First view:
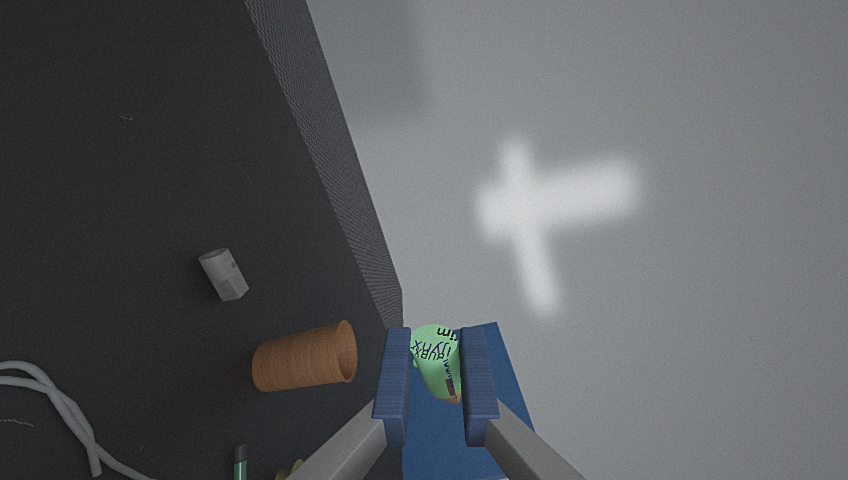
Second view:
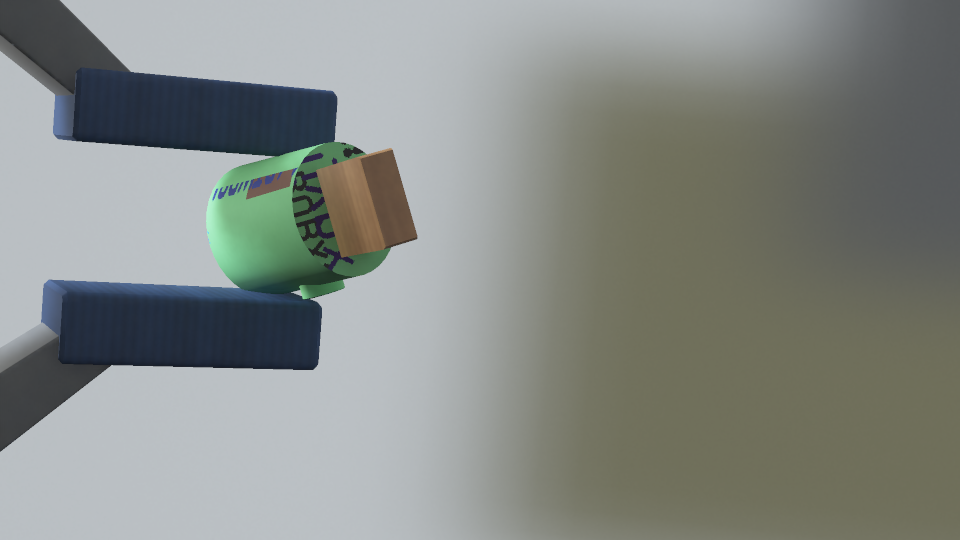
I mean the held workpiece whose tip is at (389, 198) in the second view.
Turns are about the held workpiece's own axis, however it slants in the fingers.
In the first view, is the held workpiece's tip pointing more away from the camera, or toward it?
away
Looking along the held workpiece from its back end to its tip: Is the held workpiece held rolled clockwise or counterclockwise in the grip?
clockwise
